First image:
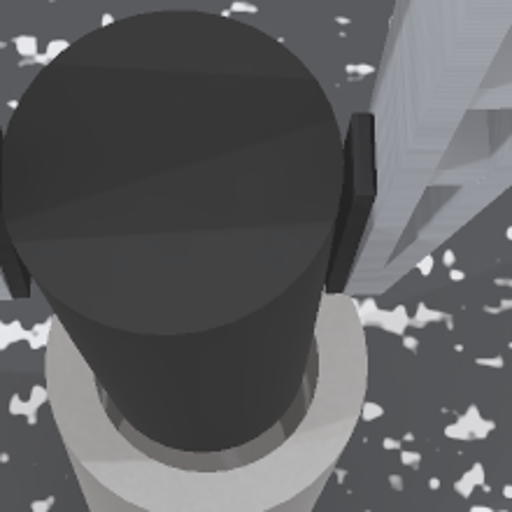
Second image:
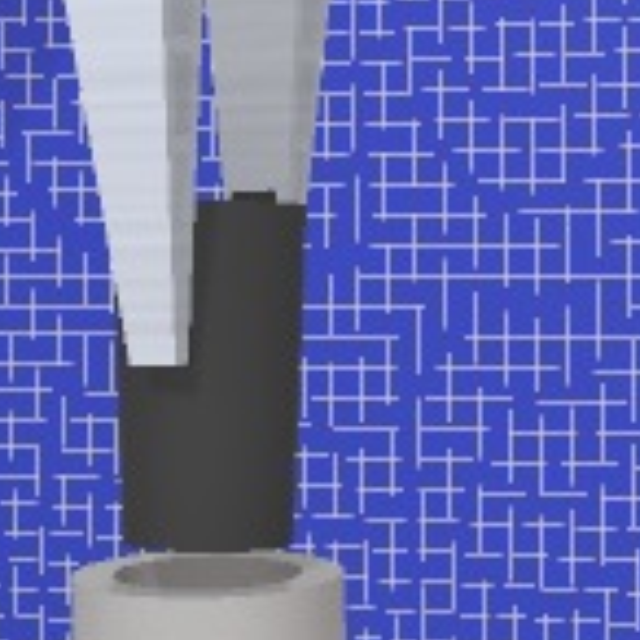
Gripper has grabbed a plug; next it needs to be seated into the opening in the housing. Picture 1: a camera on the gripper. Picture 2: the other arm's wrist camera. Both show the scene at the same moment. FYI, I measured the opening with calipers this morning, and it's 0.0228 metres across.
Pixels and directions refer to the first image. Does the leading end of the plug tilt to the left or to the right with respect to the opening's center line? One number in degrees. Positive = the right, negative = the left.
4
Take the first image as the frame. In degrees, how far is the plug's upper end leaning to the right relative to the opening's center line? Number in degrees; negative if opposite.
-4
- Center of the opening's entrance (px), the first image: x=206, y=362
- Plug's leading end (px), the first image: x=203, y=351
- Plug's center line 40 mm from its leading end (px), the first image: x=170, y=174
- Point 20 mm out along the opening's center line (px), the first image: x=210, y=292
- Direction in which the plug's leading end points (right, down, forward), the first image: [0.08, 0.18, 0.98]
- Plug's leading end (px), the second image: x=208, y=543
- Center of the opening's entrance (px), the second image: x=207, y=572
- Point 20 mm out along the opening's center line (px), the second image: x=203, y=406
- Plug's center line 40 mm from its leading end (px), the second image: x=209, y=212
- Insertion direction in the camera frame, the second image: [0.03, 1.00, 0.03]
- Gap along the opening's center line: 3.4 mm
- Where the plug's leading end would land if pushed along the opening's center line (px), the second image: x=208, y=571
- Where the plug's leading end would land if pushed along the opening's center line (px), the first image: x=202, y=362
